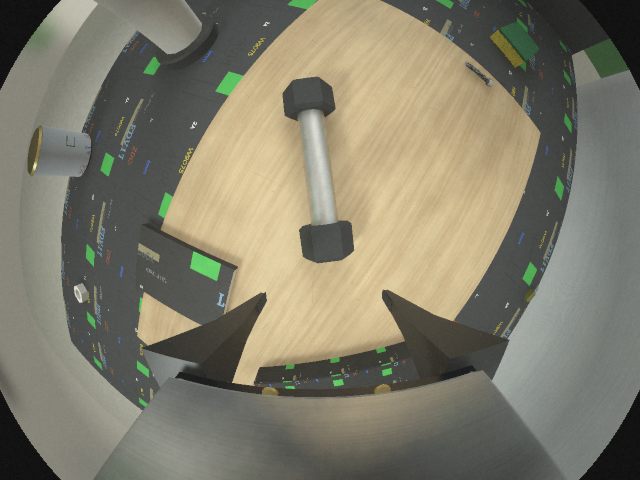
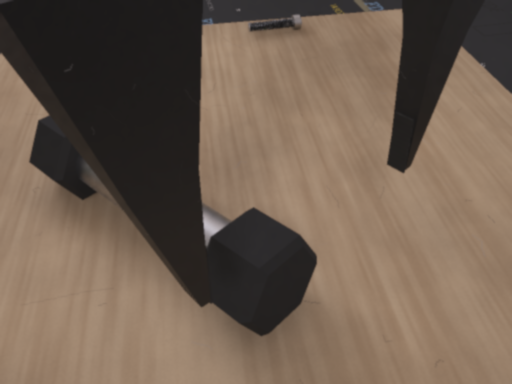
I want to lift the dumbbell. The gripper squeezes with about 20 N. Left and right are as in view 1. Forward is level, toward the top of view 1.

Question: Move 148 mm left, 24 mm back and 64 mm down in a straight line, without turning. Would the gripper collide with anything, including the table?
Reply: Yes.
